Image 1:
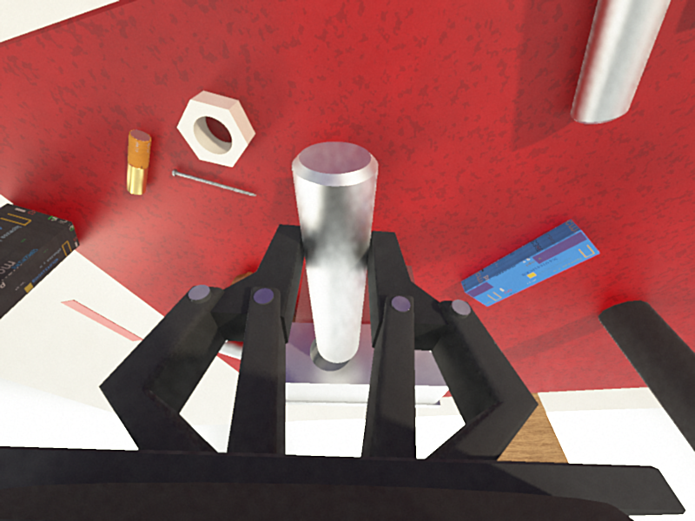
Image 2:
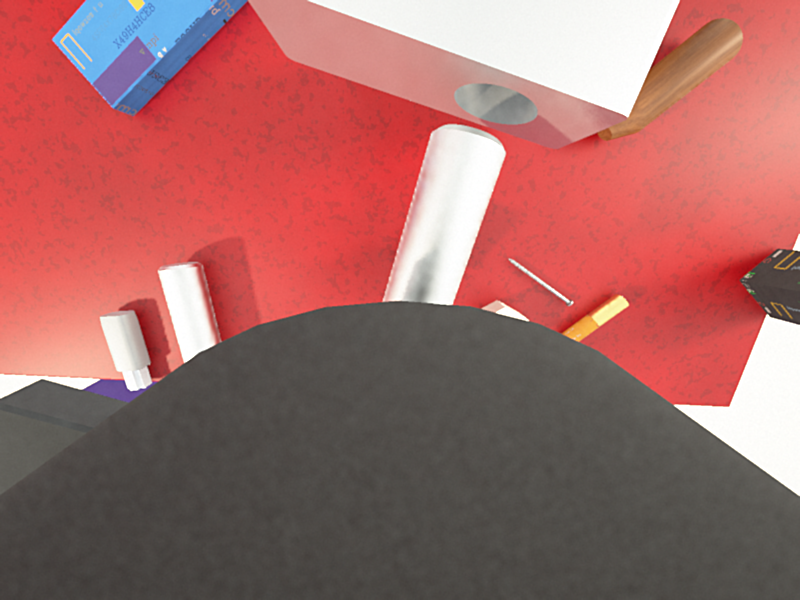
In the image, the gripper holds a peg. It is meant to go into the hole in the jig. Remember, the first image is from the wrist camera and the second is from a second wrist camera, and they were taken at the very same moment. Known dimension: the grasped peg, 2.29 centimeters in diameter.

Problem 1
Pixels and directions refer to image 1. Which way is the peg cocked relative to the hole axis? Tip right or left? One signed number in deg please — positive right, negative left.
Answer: 0

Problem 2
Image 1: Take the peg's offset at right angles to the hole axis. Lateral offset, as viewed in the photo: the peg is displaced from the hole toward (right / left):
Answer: Right

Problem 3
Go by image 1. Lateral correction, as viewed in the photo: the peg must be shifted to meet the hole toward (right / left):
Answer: Left

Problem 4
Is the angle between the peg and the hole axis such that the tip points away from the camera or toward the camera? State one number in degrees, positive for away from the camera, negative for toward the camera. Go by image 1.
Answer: 0

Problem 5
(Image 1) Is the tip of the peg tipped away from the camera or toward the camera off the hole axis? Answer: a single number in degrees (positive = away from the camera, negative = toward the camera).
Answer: 0
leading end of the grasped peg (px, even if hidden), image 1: (337, 343)
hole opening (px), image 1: (331, 350)
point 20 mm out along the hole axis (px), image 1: (330, 333)
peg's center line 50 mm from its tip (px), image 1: (337, 288)
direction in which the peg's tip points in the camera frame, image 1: [-0.02, 0.69, 0.72]
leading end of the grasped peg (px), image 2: (470, 138)
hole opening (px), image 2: (494, 106)
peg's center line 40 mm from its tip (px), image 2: (428, 266)
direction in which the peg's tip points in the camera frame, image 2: [0.28, -0.92, -0.25]
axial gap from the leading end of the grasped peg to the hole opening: 10.4 mm
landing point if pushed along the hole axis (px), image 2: (482, 100)
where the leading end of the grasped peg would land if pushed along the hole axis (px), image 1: (338, 352)
